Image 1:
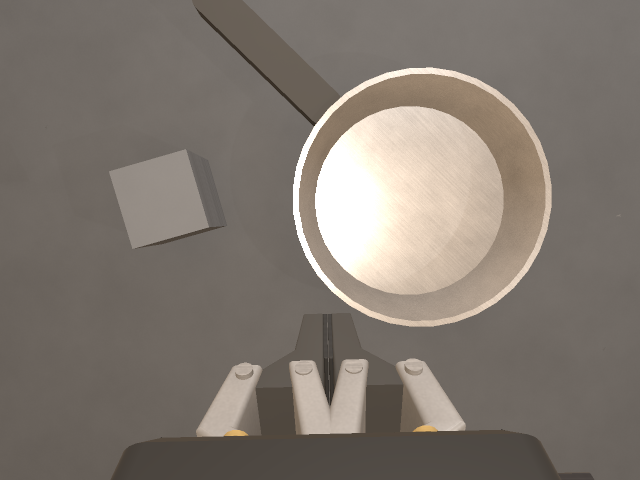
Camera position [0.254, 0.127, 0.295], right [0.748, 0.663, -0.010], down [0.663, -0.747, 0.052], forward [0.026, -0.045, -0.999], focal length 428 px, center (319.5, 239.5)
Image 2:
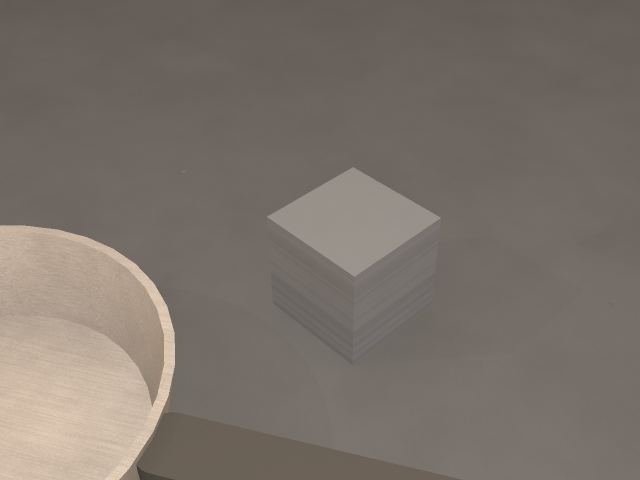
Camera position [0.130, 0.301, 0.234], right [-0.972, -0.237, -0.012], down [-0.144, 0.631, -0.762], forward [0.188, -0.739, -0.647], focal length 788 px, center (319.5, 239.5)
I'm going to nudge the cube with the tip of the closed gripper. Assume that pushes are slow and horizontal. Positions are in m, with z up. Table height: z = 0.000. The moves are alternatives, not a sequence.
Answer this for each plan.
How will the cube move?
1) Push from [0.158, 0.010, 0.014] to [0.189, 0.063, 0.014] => It slides, and turns counterclockwise by about 60° (seen from above).
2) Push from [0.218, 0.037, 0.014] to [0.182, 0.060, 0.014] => It slides, and turns clockwise by about 15° (seen from above).
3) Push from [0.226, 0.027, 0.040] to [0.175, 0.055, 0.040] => It slides, and turns clockwise by about 25° (seen from above).
